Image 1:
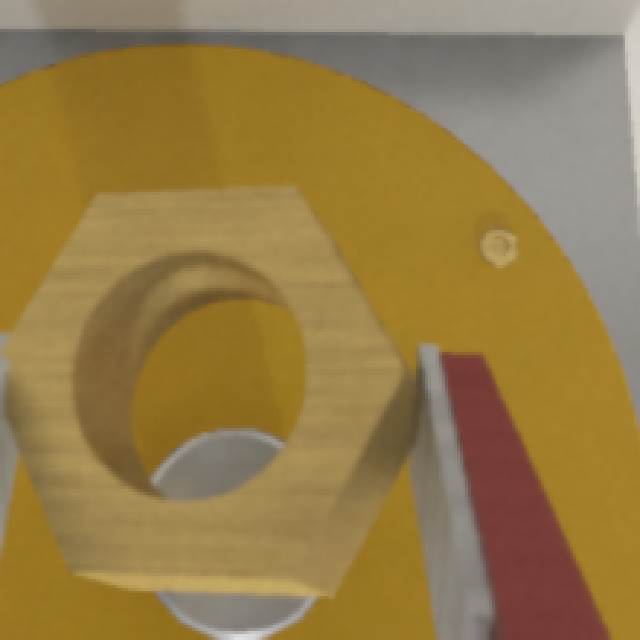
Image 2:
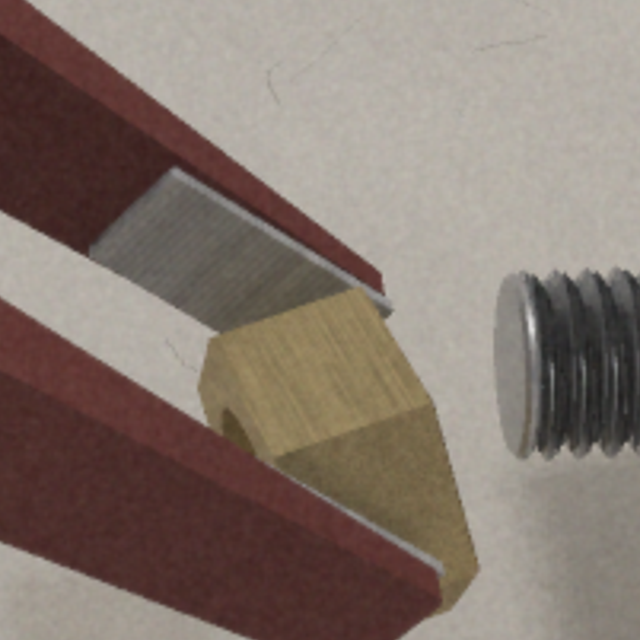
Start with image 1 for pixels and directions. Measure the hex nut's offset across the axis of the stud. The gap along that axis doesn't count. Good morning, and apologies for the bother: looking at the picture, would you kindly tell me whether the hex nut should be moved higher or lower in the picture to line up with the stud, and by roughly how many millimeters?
Lower, by 11.3 mm

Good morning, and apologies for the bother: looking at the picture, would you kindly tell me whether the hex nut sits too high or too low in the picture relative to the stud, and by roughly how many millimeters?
Too high, by 11.3 mm

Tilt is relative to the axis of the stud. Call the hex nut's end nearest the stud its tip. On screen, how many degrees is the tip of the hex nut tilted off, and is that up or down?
8°, down

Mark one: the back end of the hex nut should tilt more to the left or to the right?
right

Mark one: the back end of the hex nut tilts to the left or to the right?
left
